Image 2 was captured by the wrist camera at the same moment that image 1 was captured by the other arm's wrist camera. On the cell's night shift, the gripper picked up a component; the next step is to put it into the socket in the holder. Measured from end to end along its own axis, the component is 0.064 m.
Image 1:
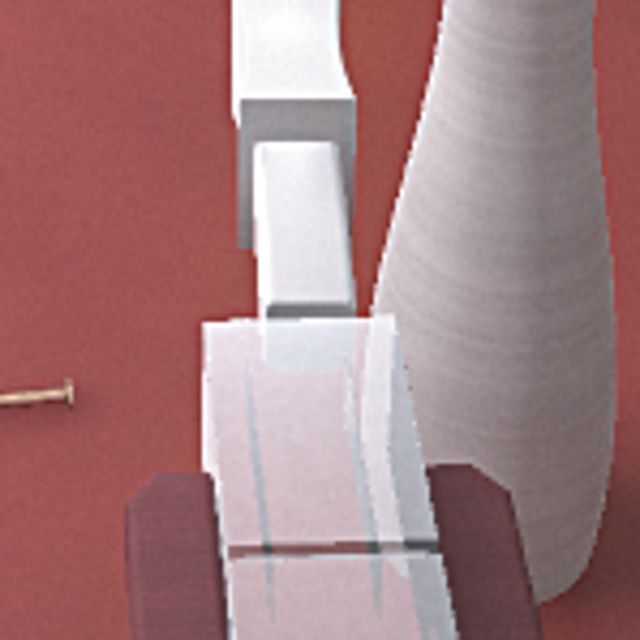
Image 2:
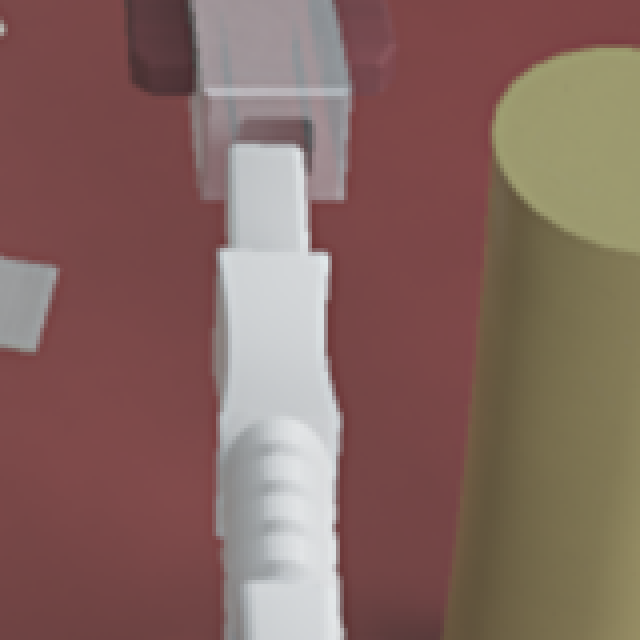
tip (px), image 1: [309, 337]
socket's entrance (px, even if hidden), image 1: [296, 381]
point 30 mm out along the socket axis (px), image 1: [242, 8]
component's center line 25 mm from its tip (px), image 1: [286, 48]
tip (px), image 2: [263, 170]
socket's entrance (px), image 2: [274, 148]
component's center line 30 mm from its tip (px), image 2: [278, 538]
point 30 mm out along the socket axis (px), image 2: [325, 482]
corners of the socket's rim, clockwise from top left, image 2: [237, 118], [314, 118], [311, 177], [235, 178]
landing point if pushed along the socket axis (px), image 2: [260, 145]
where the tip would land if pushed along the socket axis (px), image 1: [315, 377]
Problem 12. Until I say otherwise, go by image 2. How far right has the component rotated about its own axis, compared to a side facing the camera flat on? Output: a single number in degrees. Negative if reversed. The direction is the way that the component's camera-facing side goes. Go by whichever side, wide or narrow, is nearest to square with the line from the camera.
3.8
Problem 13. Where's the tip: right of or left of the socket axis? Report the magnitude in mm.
left, 1.0 mm
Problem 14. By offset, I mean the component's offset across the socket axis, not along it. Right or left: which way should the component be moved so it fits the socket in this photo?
right
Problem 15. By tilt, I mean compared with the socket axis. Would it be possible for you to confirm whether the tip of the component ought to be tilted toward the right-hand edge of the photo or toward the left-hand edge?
It ought to be tilted toward the left-hand edge.
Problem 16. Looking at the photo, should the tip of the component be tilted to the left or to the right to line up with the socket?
To the left.
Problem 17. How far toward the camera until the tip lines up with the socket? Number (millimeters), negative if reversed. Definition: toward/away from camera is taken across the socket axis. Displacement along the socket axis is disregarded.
-0.4
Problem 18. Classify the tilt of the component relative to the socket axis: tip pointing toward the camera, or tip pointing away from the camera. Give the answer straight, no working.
toward
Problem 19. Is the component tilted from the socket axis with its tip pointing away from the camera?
no
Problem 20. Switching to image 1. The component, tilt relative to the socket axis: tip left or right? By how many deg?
left, 3.1°
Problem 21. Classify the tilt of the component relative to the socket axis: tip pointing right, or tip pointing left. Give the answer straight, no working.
left
